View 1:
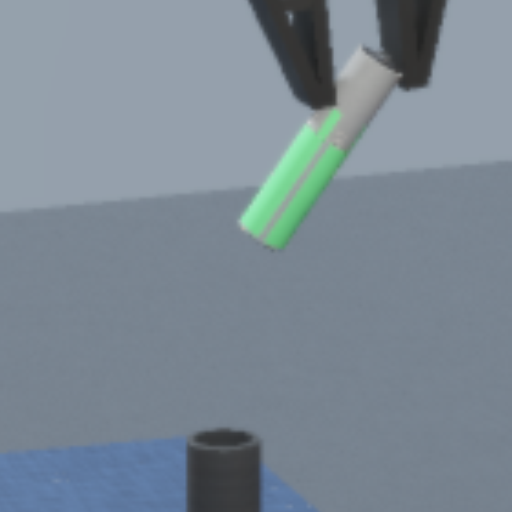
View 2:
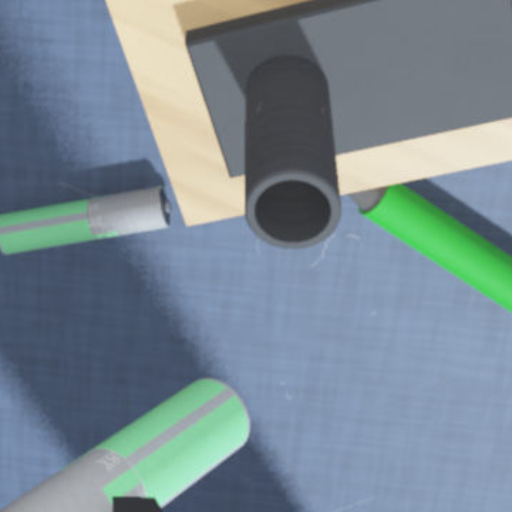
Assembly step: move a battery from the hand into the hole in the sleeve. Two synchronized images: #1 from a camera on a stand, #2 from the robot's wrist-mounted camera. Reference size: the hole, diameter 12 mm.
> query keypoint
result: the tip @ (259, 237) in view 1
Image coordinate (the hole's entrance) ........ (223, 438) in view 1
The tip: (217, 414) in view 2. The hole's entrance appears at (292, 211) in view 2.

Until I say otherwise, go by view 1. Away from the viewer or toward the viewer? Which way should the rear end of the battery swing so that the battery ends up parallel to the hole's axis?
Away
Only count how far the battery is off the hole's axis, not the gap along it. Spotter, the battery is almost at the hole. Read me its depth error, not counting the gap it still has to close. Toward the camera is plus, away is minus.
-10.5 mm
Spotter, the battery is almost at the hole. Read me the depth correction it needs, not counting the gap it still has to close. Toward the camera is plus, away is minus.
+10.5 mm
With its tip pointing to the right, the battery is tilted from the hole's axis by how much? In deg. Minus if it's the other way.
-34
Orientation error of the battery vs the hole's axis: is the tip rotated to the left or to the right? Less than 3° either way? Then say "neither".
Left
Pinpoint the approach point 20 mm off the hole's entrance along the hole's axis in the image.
(222, 342)
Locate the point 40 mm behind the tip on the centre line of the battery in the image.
(370, 76)
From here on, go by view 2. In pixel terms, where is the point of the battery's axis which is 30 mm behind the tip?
(86, 506)
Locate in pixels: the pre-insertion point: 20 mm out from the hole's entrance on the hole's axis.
(296, 289)
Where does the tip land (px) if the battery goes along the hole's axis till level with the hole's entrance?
(222, 244)
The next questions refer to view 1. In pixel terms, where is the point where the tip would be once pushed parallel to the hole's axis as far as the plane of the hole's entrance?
(260, 424)
